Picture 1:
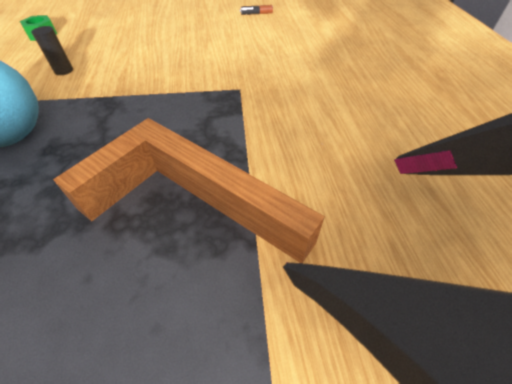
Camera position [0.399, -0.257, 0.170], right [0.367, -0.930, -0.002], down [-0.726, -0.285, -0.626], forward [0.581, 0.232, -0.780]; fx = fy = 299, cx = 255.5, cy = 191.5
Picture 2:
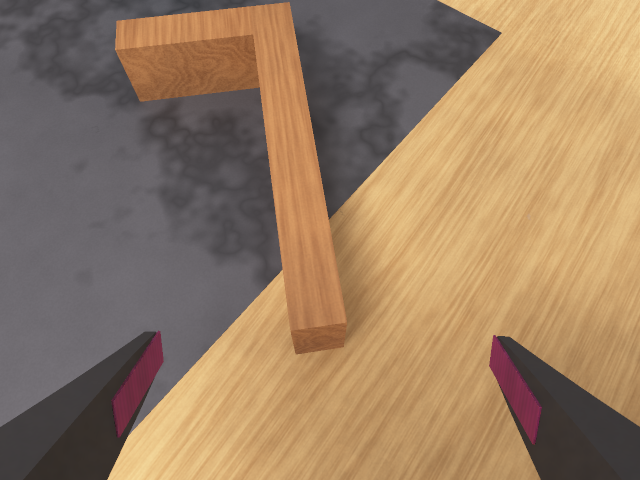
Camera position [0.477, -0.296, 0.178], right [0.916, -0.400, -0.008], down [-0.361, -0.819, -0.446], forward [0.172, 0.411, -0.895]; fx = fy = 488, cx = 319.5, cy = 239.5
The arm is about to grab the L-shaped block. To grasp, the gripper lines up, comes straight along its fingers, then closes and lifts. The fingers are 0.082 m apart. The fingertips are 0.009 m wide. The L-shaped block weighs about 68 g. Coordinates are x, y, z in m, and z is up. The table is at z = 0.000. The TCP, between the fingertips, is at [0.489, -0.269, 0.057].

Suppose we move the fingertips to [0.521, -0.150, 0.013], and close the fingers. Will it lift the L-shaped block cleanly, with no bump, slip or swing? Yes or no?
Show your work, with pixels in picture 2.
Open fingertips: [190, 99] and [376, 100]
Their height above the table: 0.013 m
Way in: clear.
The fingers overlap it by 0.030 m from their tips.
Width at the pads: 0.022 m
Once gripped, the pads press on it head-on.
Weight: about 68 g
Center of mass: [261, 128]
The pads can hold that.
Answer: Yes
